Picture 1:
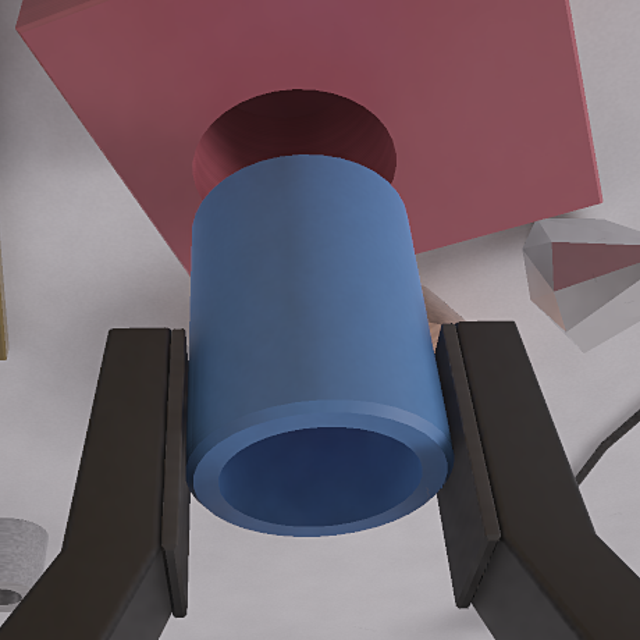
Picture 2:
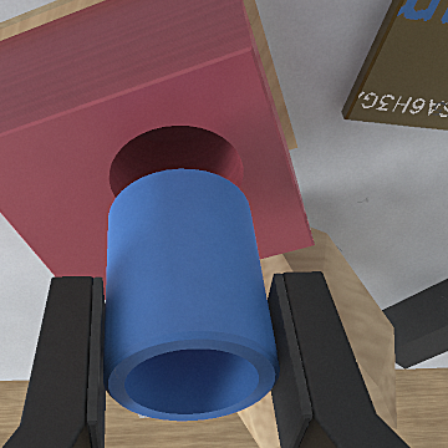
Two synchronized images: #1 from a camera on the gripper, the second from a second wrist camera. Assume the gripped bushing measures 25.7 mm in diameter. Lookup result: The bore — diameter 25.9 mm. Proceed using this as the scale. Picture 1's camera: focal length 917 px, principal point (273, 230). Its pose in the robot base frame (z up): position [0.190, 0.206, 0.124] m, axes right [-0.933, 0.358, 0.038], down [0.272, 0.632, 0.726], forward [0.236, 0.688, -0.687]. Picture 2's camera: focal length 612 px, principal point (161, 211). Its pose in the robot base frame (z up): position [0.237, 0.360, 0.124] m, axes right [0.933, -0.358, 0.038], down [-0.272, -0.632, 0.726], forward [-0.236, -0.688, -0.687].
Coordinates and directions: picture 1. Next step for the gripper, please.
It's lined up and straight, so guide it straight in.
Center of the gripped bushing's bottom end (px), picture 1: (300, 234)
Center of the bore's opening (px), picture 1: (294, 170)
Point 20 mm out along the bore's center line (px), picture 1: (304, 291)
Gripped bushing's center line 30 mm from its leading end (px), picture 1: (318, 462)
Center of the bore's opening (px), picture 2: (176, 178)
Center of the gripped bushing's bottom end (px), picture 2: (179, 221)
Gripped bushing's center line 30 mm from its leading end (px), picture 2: (190, 371)
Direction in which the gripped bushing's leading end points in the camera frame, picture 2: [-0.04, -0.72, 0.69]
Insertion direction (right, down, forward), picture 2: [-0.04, -0.73, 0.69]
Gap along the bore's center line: 11.3 mm
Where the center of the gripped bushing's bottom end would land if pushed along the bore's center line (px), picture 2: (176, 178)
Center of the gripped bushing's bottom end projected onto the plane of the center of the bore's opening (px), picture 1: (295, 170)
